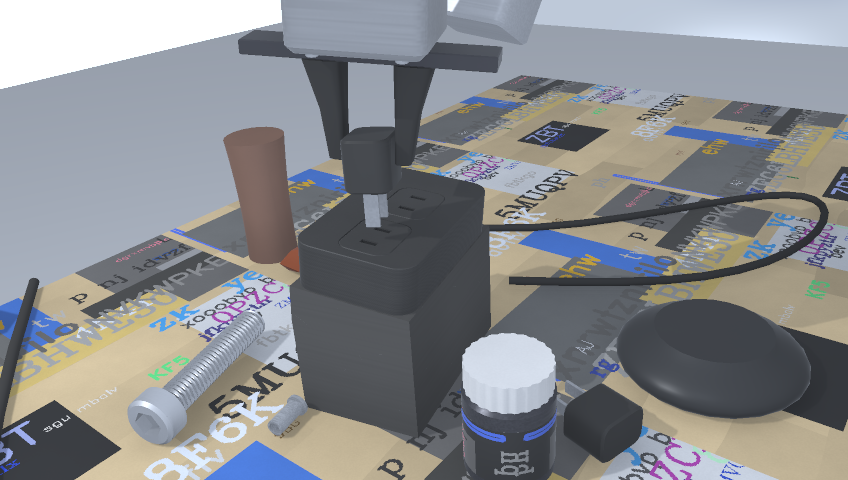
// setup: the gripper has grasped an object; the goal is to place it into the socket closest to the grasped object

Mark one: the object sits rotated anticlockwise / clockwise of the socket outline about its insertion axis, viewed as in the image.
anticlockwise
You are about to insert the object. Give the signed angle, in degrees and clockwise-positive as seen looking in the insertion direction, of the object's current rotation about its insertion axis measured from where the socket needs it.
-13.5°
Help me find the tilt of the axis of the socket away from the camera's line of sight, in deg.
61.1°
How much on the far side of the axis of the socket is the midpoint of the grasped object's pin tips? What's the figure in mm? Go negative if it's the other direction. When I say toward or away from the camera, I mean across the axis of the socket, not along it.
1.3
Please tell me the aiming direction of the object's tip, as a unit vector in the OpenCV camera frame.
[0.06, 0.93, 0.37]
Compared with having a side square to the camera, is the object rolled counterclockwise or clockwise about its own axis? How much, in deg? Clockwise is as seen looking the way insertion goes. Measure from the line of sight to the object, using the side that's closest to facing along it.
clockwise, 16.5°
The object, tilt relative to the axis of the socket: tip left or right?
right
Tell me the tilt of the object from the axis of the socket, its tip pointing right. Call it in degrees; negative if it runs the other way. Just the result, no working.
4.8
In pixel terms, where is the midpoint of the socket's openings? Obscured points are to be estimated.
(375, 236)
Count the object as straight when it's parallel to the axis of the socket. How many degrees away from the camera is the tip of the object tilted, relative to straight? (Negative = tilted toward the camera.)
-7.8°
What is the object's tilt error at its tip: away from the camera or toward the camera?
The tip is off by 7.8° toward the camera.
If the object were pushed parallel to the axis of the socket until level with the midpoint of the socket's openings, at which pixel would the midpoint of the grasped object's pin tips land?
(377, 234)
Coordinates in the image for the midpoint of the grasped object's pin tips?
(377, 222)
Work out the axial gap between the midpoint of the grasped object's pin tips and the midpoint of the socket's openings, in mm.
6.2 mm
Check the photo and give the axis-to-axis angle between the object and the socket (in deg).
9.2°
